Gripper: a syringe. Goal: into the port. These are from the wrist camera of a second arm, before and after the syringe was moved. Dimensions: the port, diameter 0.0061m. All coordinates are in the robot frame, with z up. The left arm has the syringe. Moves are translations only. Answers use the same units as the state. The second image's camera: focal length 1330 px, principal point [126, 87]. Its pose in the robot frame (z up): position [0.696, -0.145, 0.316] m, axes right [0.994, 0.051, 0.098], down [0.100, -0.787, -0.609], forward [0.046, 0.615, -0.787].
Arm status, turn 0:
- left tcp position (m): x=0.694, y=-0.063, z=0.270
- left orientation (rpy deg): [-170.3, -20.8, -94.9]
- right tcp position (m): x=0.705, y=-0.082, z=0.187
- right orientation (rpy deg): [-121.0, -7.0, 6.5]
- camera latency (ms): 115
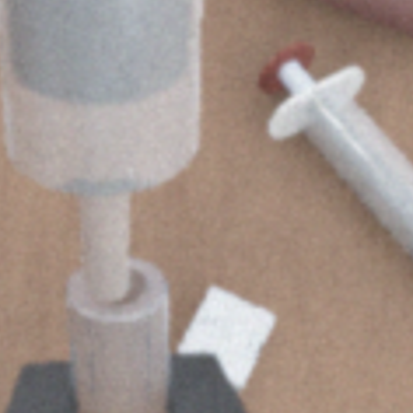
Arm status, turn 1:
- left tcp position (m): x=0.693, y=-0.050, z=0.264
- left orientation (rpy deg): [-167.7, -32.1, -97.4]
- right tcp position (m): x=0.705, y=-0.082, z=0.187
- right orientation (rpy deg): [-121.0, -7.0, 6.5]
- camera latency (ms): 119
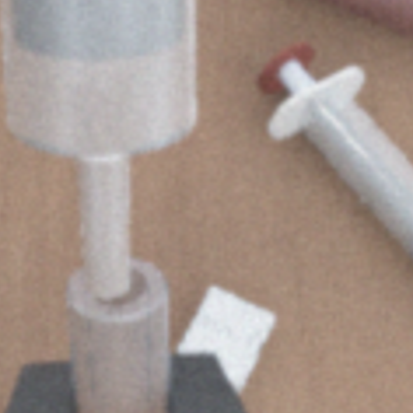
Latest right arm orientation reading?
[-121.0, -7.0, 6.5]
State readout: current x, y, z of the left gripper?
x=0.693, y=-0.050, z=0.264
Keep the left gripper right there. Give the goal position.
x=0.693, y=-0.050, z=0.264
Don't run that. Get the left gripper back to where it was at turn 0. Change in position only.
x=0.001, y=-0.013, z=0.006
